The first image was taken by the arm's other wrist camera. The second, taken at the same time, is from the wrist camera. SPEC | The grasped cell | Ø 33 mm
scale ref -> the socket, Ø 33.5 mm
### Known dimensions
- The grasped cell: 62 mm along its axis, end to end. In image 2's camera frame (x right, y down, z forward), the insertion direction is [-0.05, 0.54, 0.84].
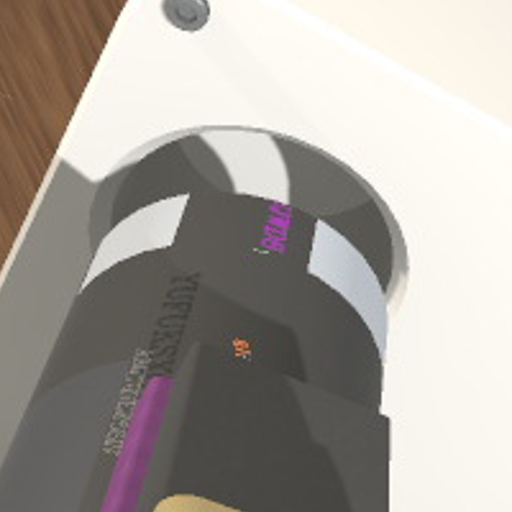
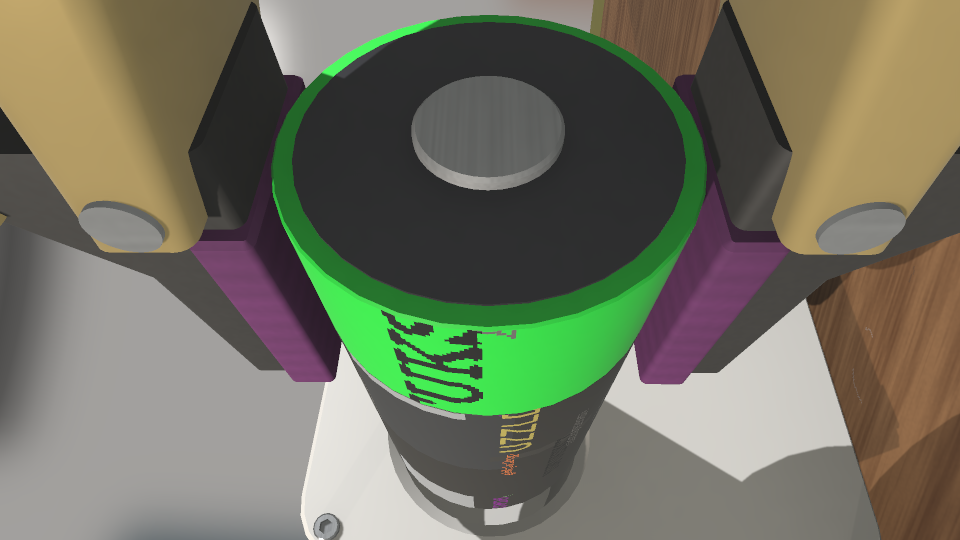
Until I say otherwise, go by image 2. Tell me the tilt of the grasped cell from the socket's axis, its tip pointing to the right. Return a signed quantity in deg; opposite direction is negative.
4

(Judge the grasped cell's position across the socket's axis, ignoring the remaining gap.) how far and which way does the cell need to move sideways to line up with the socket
1.1 mm right

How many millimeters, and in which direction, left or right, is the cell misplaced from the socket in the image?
1.1 mm, left
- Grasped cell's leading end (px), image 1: (238, 314)
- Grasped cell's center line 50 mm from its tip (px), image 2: (487, 224)
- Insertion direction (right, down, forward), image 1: [0.03, -0.67, 0.75]
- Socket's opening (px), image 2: (489, 425)

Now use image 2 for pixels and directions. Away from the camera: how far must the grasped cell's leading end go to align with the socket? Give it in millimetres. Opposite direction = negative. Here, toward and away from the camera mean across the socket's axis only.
-0.1
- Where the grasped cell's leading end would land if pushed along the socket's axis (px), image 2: (483, 423)
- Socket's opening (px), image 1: (250, 259)
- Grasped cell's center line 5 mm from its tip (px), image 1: (231, 344)
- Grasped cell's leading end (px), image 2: (487, 405)
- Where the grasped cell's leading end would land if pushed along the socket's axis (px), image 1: (256, 254)
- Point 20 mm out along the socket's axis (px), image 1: (214, 382)
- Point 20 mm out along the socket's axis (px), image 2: (498, 386)

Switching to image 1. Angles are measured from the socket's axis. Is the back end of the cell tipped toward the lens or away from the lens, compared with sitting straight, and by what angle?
Toward the lens, 3°

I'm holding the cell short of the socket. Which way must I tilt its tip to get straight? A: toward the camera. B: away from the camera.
A

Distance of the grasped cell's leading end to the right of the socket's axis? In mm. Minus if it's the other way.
0.5

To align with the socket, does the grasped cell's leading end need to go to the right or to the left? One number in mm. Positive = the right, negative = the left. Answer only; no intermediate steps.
-0.5
